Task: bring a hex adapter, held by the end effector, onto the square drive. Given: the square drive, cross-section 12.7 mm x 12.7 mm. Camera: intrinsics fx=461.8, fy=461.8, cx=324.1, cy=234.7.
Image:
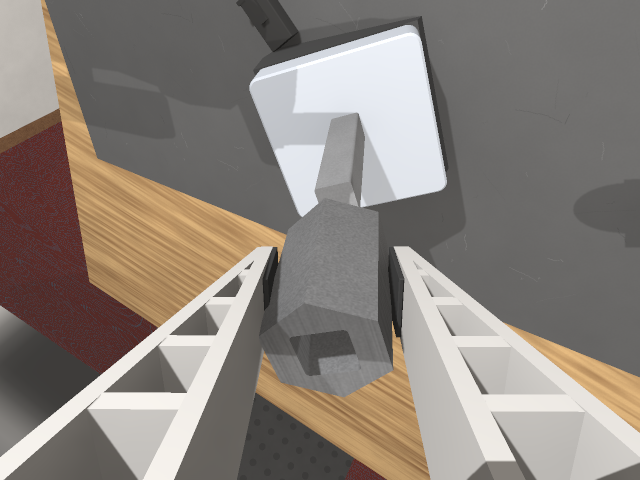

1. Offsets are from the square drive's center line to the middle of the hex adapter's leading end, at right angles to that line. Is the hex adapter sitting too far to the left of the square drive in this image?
No
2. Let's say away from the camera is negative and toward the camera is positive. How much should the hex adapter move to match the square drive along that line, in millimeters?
-0.8 mm
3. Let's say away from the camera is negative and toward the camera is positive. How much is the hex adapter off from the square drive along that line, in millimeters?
+0.8 mm
